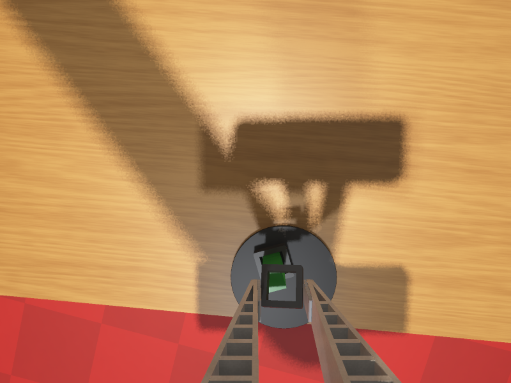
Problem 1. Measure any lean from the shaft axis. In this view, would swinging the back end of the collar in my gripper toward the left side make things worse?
Yes
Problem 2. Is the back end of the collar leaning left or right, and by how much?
Left, 7°
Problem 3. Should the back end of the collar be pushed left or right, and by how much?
Right, 7°
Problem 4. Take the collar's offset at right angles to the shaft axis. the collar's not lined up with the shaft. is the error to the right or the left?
to the right
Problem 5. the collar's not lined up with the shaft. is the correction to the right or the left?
to the left
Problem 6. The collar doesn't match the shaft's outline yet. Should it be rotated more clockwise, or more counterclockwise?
It should be rotated more counterclockwise.
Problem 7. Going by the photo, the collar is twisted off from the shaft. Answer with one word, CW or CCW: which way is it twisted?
CW
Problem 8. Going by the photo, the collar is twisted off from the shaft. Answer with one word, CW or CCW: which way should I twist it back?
CCW
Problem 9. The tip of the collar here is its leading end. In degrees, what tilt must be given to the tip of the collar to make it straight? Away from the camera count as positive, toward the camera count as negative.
-28°
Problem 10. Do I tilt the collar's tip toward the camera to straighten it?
Yes.
